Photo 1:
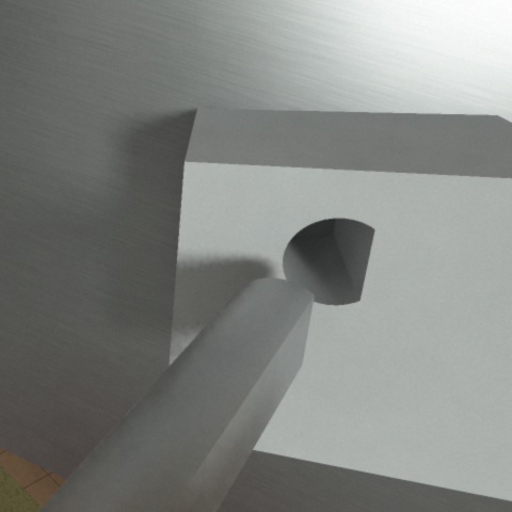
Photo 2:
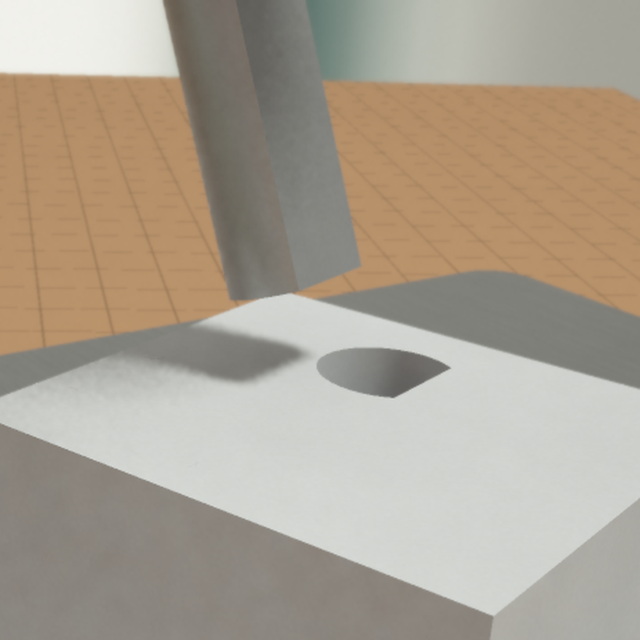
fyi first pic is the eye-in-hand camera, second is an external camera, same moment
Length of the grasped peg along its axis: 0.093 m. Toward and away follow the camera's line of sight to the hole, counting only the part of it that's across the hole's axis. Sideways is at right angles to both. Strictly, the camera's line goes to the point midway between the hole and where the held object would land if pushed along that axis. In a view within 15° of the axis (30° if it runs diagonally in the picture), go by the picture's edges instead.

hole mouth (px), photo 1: [335, 262]
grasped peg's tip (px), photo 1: [278, 322]
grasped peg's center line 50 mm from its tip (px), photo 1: [187, 449]
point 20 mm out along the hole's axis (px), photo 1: [350, 303]
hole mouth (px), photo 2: [387, 371]
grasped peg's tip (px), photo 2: [298, 283]
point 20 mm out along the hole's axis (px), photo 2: [401, 253]
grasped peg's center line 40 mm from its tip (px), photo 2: [243, 31]
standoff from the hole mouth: 14.3 mm
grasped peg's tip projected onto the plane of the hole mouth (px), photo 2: [290, 367]
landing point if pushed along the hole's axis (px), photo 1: [274, 293]
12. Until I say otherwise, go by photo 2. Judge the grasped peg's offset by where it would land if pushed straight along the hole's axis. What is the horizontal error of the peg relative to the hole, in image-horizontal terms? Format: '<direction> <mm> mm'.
left 15.5 mm
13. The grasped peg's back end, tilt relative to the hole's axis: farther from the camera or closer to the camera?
farther
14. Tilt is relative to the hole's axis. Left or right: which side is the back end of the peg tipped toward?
Left
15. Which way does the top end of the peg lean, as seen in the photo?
Left
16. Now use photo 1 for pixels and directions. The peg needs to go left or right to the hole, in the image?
Right
